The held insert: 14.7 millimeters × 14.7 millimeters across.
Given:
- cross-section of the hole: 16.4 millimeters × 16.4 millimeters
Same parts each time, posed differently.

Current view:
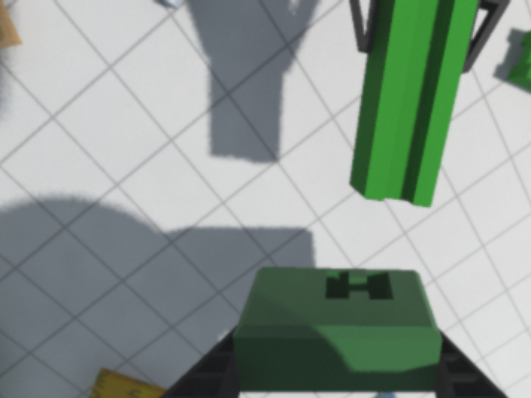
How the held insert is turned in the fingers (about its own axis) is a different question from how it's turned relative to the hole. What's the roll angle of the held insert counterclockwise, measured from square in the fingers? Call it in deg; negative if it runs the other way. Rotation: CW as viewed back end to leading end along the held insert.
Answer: 11

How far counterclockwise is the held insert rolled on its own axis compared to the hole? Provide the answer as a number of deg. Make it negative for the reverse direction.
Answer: 11

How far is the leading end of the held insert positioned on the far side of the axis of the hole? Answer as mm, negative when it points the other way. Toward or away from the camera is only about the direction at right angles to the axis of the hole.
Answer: -2.2

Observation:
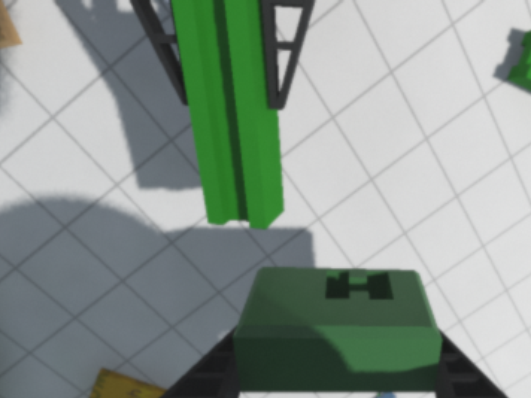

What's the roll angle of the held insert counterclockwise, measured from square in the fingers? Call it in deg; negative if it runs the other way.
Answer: -11

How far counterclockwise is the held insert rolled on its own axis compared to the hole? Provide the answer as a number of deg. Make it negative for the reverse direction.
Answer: -11

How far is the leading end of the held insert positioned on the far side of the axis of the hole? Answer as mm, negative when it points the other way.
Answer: 15.4

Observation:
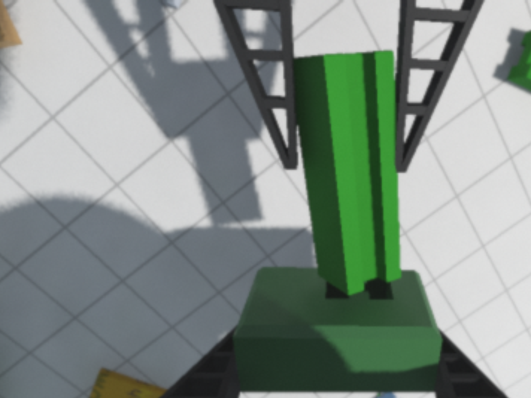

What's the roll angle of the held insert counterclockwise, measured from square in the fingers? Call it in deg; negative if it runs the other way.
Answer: 28

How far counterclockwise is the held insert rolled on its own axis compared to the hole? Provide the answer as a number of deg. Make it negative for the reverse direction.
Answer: 30

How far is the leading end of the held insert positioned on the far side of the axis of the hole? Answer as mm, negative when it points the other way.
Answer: -2.2

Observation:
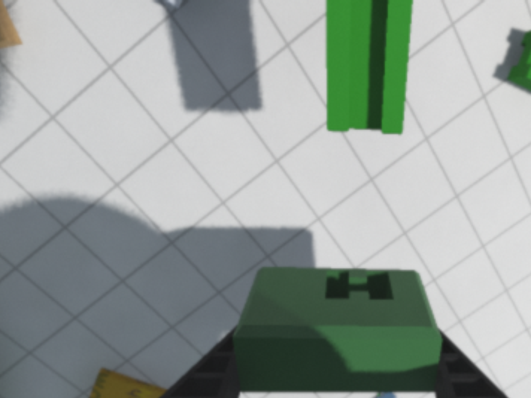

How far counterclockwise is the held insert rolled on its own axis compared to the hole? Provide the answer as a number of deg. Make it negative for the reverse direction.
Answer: 0

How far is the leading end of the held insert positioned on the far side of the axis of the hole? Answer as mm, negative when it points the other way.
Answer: 0.0

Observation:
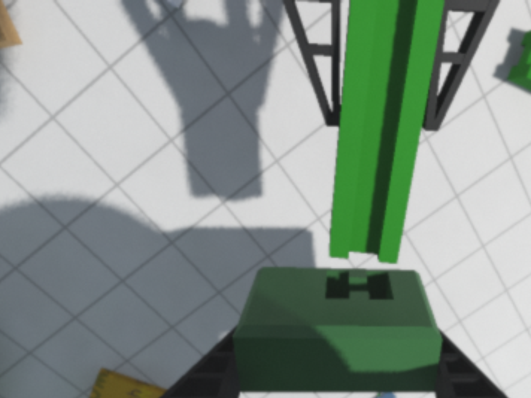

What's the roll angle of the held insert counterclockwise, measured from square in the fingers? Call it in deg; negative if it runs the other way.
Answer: 0

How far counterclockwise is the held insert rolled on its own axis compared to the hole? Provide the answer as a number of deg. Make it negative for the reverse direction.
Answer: 0

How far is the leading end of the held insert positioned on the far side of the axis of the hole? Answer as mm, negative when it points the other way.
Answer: -5.8

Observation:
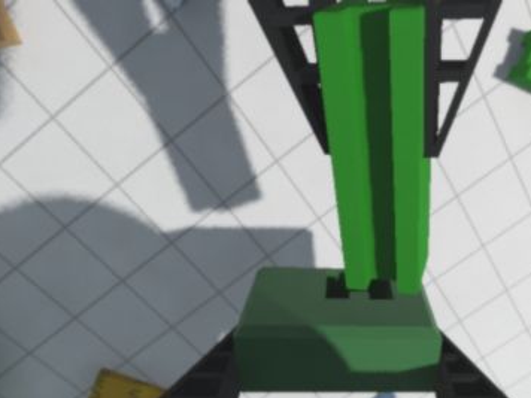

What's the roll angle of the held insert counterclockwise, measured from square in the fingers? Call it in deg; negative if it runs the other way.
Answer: 0

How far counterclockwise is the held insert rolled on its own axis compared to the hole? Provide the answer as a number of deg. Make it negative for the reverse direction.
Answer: -17

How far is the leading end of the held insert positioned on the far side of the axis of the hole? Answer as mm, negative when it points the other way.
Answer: -14.4

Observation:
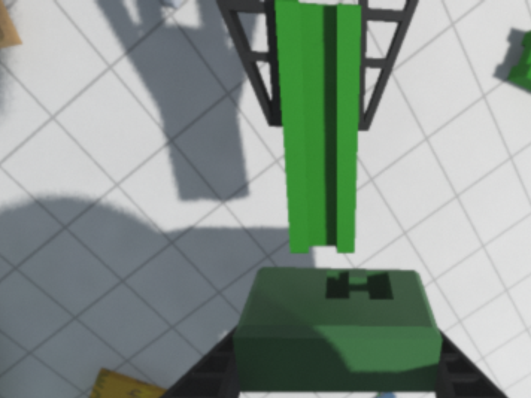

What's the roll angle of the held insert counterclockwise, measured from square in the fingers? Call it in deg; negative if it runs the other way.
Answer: 4

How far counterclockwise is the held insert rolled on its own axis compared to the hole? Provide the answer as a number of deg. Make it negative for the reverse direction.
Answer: 4

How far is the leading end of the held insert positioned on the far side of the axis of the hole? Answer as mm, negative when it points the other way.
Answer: 2.1

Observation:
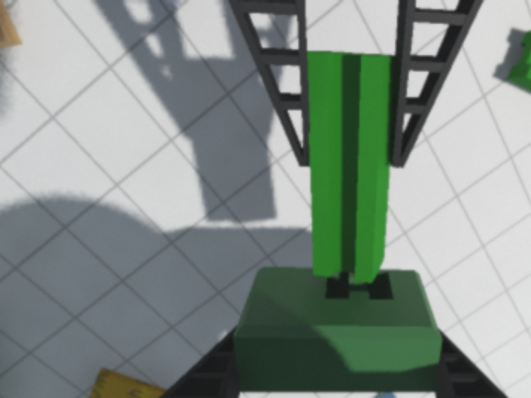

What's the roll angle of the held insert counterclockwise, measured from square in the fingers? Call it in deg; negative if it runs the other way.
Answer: -20

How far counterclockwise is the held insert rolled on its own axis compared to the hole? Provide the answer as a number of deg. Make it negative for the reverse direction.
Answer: -16

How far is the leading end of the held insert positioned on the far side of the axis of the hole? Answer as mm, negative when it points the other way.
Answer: 3.4
